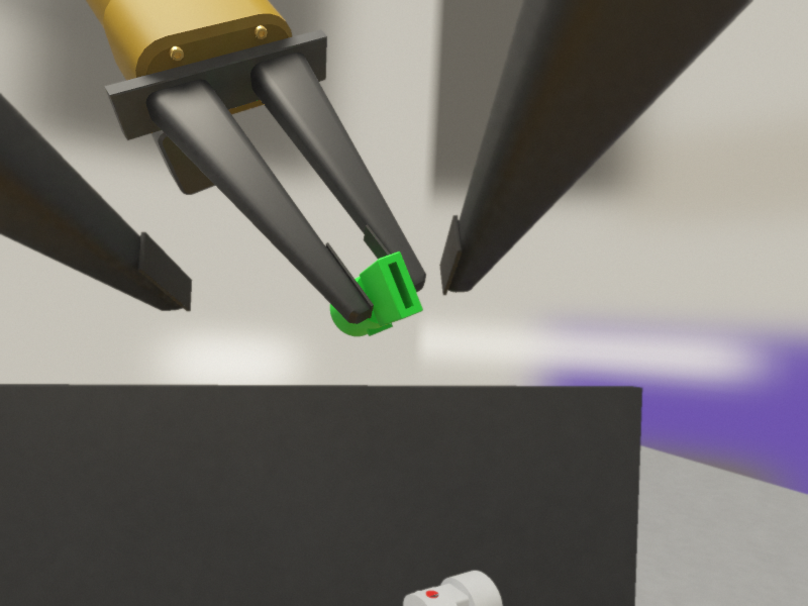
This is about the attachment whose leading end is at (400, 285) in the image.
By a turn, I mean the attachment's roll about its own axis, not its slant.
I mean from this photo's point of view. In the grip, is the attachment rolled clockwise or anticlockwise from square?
Clockwise
